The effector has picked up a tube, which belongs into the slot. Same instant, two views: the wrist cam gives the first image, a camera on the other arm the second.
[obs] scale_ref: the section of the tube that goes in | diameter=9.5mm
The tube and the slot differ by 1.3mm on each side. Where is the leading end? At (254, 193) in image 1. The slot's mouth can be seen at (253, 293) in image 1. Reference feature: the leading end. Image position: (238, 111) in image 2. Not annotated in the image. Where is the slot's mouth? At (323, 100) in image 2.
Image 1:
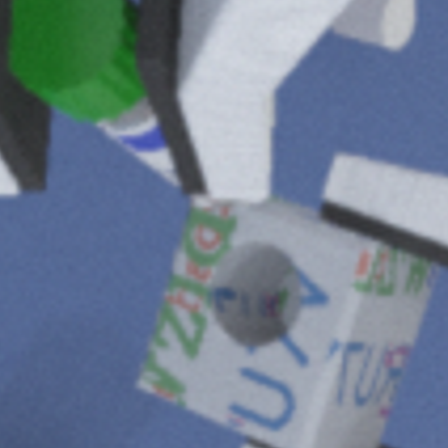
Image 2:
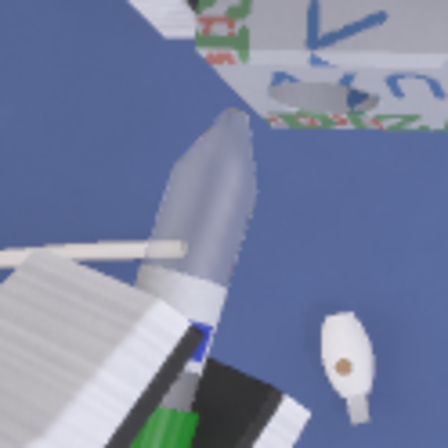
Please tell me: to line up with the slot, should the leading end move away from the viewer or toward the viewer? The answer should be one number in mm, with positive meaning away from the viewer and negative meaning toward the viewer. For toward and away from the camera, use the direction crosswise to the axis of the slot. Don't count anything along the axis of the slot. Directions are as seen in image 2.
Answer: -6.5
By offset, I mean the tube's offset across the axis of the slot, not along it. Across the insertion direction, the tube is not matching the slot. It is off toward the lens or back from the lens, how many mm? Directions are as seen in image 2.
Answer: Back from the lens, 6.5 mm.
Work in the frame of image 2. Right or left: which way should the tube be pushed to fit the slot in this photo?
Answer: It should be pushed to the right.
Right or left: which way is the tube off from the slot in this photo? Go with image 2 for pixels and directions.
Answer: It's off to the left.
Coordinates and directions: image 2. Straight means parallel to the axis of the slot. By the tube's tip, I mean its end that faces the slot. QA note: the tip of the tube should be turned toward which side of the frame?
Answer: Left
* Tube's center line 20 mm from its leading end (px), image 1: (174, 124)
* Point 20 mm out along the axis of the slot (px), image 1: (160, 283)
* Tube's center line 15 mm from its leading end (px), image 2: (198, 234)
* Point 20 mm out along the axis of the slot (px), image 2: (313, 274)
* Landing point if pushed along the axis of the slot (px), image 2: (238, 108)
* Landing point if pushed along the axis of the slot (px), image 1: (255, 193)
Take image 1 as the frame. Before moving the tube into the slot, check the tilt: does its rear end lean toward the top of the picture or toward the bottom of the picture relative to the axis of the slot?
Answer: Up
